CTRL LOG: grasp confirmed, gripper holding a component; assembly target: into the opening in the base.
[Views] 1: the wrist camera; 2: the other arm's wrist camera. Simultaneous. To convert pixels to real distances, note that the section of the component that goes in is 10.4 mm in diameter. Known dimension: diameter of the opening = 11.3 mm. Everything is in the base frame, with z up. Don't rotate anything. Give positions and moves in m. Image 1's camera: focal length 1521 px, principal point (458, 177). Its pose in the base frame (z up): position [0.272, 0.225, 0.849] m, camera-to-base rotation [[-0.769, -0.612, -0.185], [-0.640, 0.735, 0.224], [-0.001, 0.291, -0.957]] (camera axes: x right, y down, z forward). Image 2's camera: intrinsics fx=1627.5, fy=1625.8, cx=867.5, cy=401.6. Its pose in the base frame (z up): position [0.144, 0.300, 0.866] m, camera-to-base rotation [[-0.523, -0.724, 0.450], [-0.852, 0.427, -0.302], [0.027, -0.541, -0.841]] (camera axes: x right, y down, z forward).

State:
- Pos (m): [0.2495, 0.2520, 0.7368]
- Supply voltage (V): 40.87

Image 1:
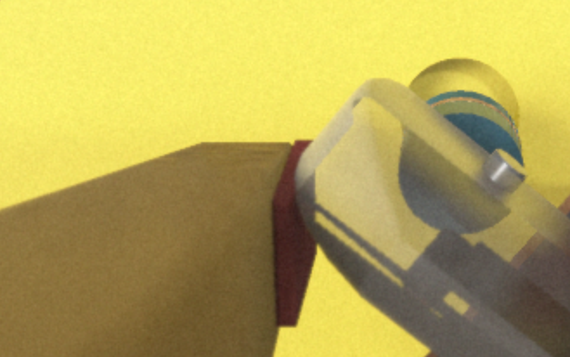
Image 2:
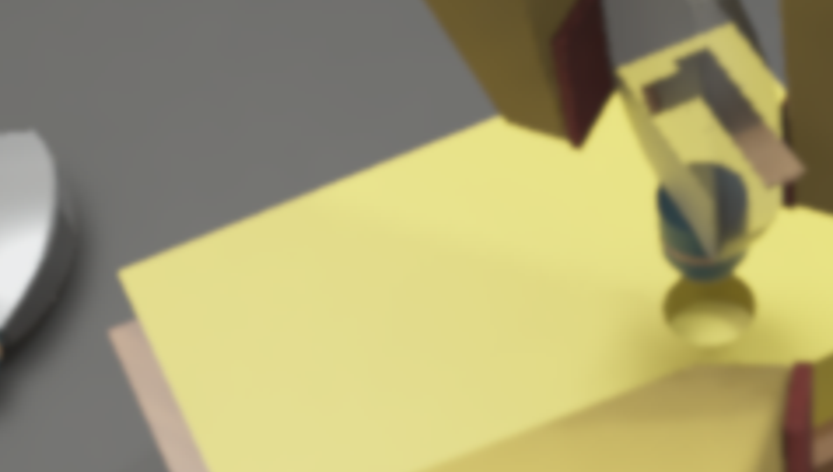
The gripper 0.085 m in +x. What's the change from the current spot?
[0.0850, 0.0000, 0.0000]
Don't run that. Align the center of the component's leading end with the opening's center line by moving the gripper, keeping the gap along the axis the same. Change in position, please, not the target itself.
[0.0000, 0.0002, 0.0000]
